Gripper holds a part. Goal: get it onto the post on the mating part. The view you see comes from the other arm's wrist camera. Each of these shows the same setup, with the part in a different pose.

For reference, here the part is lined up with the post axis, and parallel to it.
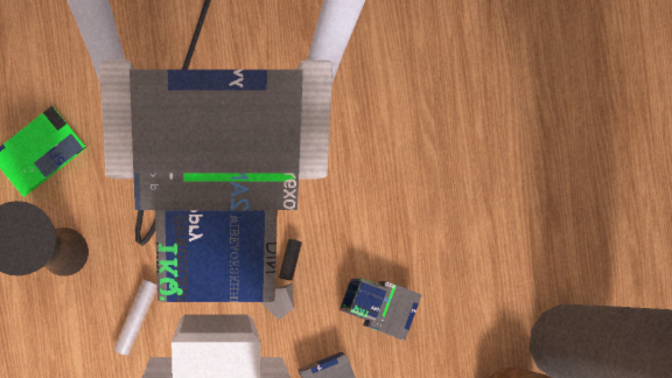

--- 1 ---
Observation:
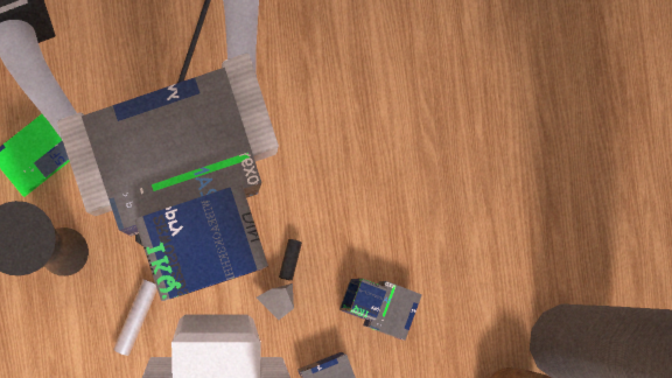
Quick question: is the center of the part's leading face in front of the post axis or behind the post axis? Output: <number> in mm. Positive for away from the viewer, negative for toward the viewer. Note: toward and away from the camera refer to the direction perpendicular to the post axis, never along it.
+4.9

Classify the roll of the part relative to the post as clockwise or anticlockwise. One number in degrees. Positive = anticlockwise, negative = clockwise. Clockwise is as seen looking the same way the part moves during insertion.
0

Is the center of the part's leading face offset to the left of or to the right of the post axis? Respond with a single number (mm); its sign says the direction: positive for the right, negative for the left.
-0.1

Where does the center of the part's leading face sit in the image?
(216, 284)

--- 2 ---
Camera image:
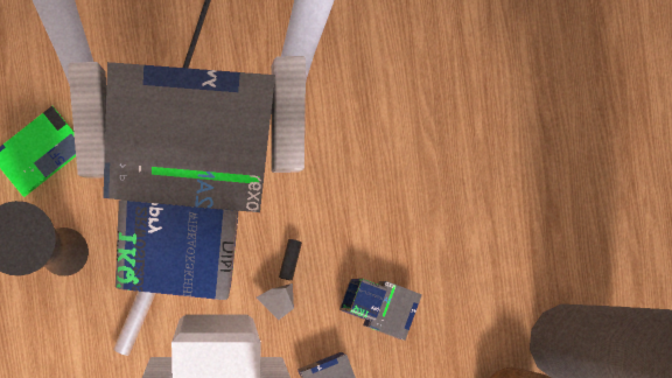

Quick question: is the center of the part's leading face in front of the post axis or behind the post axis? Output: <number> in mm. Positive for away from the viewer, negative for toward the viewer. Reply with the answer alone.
+3.9

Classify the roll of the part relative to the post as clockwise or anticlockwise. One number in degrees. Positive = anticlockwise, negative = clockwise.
-4

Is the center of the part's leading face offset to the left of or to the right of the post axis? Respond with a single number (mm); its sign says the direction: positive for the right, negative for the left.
-11.2

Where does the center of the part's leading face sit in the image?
(179, 284)

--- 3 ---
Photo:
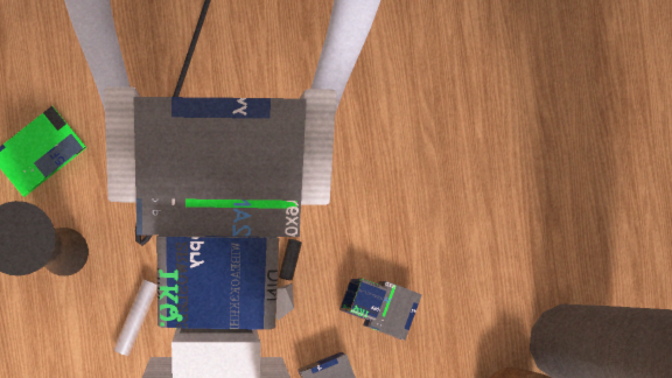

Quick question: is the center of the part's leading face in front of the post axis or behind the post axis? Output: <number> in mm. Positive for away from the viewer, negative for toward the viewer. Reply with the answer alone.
-2.0

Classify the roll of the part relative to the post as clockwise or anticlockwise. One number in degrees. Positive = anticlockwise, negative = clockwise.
-1

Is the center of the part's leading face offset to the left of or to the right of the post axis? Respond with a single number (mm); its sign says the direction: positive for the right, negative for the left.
+0.2

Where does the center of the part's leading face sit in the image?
(217, 314)

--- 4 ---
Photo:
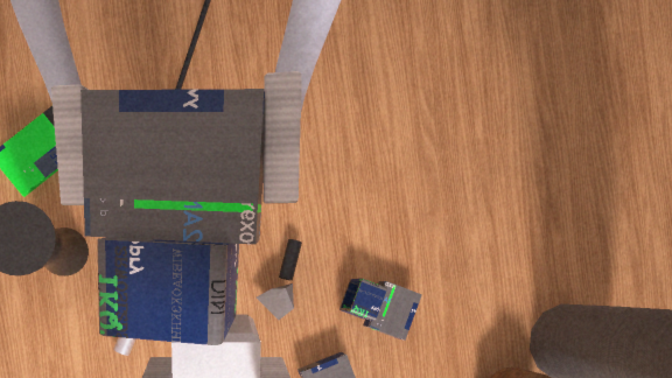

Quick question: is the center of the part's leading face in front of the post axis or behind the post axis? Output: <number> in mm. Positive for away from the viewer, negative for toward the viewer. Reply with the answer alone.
-10.0

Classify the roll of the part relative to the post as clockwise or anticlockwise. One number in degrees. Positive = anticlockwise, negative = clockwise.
-9

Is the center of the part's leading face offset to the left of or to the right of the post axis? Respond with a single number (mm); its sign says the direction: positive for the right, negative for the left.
-12.2

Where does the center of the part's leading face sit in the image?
(174, 324)

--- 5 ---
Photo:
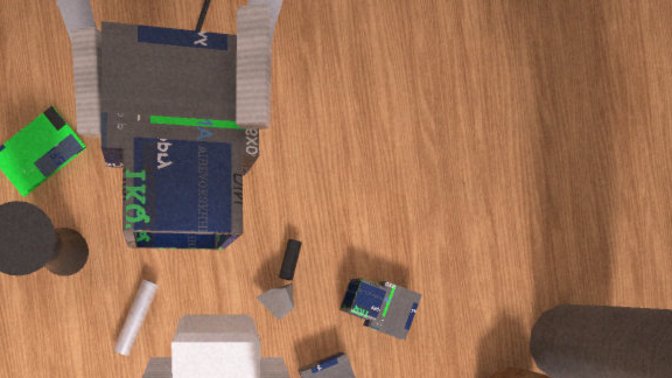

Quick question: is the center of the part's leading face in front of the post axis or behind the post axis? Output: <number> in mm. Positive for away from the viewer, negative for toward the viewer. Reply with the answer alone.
+0.7

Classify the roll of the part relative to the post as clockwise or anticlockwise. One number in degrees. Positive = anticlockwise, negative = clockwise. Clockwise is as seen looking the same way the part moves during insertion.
+9

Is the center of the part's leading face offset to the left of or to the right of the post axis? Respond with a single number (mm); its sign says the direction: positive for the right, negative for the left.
-10.5

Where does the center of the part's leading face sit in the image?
(180, 241)

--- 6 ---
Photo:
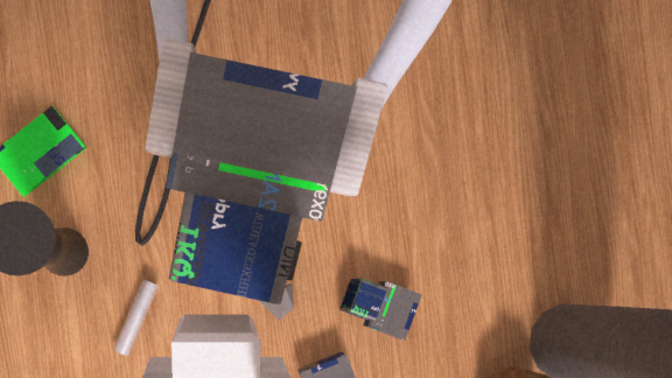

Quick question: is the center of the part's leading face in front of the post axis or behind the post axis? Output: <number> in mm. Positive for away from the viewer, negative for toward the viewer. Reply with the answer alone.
+2.7

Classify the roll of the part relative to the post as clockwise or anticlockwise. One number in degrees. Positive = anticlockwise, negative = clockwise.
-4

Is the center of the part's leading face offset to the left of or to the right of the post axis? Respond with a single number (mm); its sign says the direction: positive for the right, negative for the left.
+3.1

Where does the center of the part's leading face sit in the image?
(226, 282)

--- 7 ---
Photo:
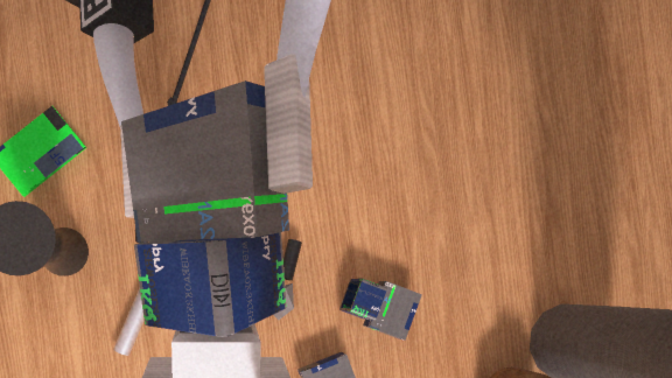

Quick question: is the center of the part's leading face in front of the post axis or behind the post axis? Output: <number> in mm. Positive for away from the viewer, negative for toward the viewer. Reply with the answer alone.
-2.1

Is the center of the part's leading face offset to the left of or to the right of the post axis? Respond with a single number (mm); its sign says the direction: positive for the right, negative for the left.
+0.1

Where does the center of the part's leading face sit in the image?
(216, 316)
